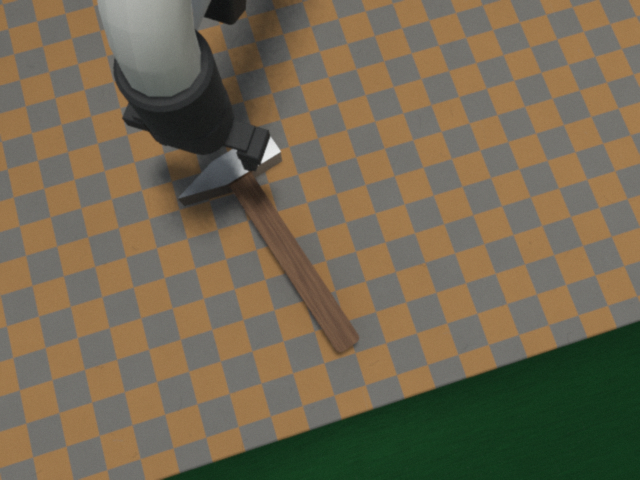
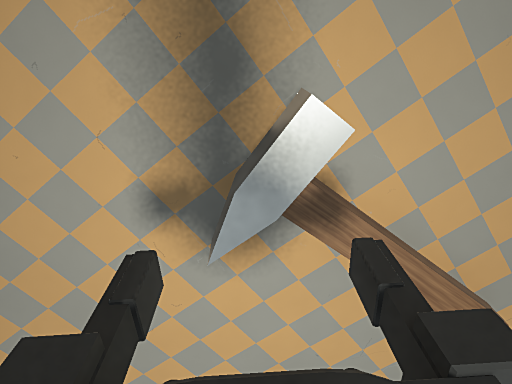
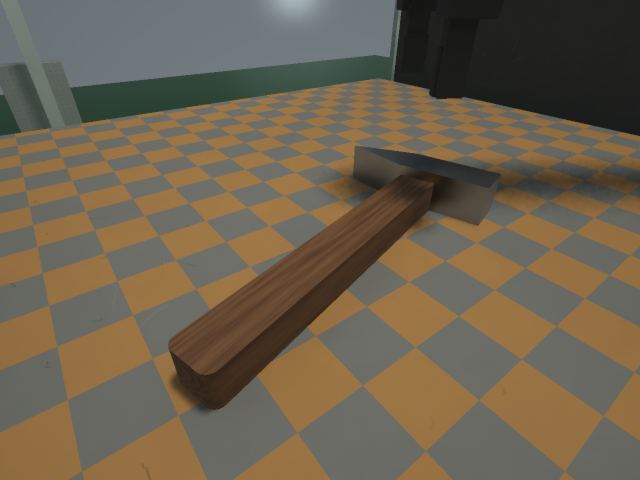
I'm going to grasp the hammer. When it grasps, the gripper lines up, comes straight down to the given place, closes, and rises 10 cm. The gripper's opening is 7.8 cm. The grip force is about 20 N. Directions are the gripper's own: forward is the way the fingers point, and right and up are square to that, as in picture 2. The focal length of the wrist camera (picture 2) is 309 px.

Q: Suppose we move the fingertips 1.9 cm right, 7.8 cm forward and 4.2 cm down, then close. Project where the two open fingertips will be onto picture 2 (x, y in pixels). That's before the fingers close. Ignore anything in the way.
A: (226, 243) and (337, 237)

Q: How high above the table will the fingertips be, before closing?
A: 1.1 cm

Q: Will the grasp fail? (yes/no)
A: yes

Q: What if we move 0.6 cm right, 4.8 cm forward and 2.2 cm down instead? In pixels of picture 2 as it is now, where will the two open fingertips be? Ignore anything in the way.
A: (197, 246) and (331, 238)

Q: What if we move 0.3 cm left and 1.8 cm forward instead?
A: (164, 243) and (332, 233)
